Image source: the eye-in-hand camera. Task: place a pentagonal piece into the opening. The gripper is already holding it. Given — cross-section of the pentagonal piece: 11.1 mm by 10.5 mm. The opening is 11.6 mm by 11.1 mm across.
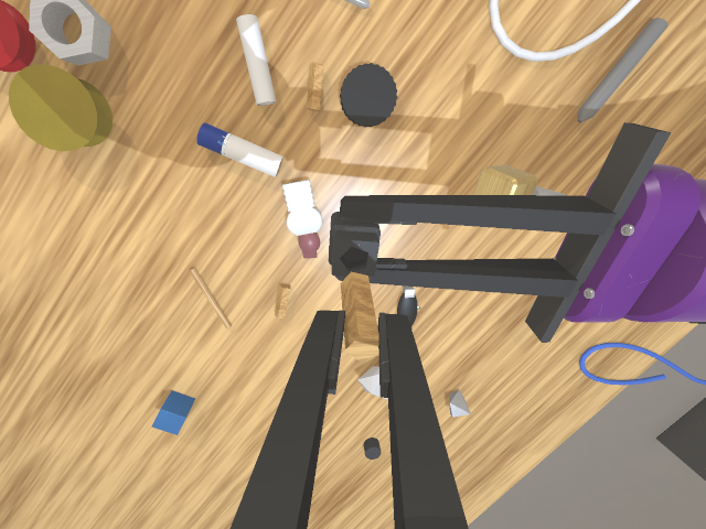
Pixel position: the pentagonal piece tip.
(355, 282)
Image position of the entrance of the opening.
(354, 259)
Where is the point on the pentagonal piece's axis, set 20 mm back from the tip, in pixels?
(360, 320)
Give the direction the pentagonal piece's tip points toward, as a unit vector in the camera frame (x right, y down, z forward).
[-0.08, -0.60, 0.80]
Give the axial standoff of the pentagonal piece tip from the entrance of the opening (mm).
8.5
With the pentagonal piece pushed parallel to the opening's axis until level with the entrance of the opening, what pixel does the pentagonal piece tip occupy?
(354, 270)
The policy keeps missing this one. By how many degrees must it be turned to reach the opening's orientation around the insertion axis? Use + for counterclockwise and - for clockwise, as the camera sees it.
-4°
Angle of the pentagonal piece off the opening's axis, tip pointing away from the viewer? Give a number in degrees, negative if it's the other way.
-4
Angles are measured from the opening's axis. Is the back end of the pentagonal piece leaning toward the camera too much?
No
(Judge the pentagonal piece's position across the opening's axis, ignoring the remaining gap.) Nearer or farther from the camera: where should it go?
nearer
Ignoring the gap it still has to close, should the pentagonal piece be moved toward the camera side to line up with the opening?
Yes
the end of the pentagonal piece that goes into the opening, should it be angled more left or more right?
right
